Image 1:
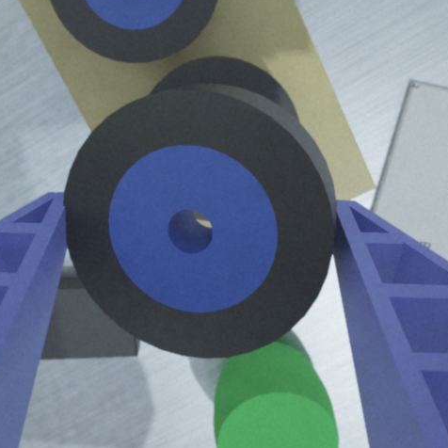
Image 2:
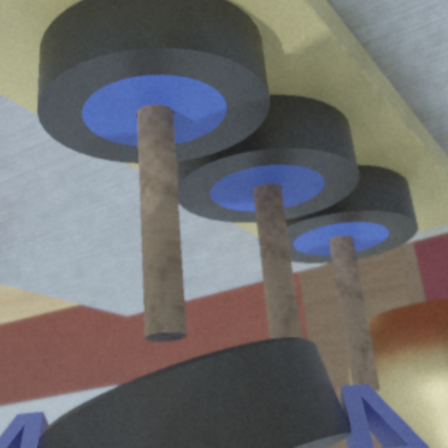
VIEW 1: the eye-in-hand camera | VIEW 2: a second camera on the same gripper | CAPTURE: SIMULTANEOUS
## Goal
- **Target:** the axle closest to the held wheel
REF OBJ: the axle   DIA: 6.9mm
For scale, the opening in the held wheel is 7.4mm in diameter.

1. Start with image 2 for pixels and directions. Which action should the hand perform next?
Tilt the held wheel's rear end 14° left, pivoting on its leading end. Move the held wheel 2 mm left and 3 mm to the far side. Then slide it straight on.
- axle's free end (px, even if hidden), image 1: x=222, y=178
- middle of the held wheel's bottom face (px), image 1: x=211, y=208
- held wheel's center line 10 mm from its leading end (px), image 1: x=196, y=224
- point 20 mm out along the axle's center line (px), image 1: x=226, y=207
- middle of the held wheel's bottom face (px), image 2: x=180, y=392
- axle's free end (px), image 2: x=165, y=337
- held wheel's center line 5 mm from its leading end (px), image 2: x=190, y=425
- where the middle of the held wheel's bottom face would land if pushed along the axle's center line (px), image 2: x=177, y=331
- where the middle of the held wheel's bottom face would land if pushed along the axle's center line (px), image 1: x=210, y=194
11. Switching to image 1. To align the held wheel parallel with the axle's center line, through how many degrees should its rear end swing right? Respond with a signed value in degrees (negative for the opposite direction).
14
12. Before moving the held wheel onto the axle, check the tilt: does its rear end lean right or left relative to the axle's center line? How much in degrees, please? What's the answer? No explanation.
14° left
